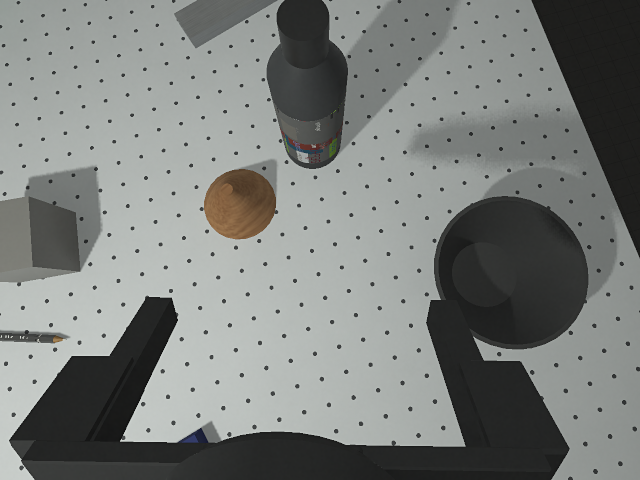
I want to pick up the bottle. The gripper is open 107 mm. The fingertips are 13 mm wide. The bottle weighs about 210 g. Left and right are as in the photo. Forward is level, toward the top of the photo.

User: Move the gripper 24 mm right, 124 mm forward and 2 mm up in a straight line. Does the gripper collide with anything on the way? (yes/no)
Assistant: no
